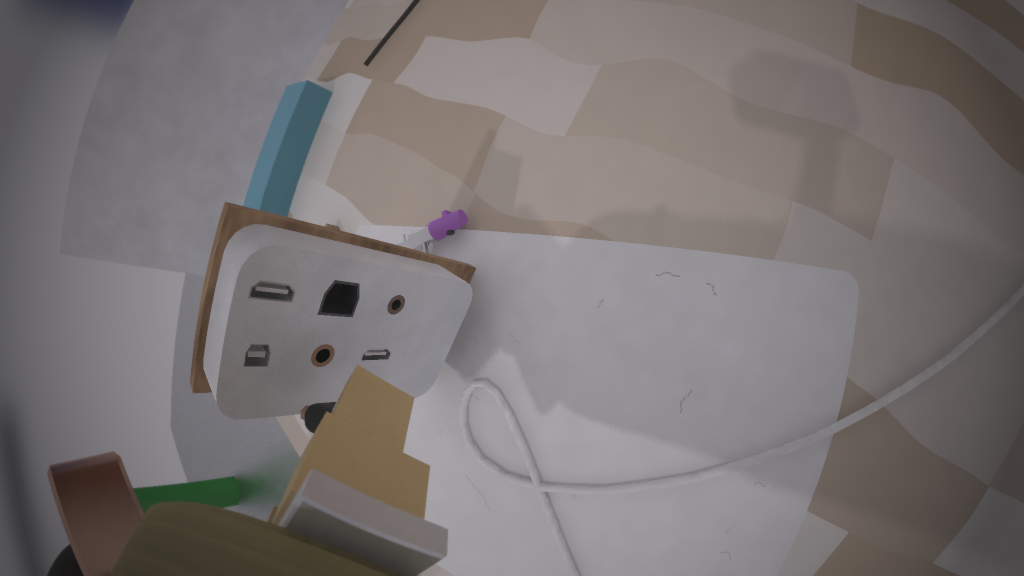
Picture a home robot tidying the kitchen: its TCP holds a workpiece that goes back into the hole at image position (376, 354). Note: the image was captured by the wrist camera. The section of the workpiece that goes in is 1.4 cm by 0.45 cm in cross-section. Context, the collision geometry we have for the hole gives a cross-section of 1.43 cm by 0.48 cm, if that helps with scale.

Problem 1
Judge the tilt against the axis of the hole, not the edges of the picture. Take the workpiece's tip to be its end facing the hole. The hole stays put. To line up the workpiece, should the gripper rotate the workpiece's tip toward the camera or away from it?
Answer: Rotate the tip 20° toward the camera.
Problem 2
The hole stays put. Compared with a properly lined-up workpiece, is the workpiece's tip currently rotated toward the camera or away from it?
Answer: The tip is rotated 20° away from the camera.
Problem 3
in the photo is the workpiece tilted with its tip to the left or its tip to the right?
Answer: left
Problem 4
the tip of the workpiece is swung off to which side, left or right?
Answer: left
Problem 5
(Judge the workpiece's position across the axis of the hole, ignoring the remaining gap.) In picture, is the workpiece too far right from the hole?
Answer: No
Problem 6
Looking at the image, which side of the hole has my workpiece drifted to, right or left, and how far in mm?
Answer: Left, 32.0 mm
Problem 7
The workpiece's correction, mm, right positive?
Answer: 32.0 mm
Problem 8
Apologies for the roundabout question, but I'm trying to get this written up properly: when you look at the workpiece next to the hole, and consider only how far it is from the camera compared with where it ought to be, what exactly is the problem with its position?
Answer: It's too close to the camera
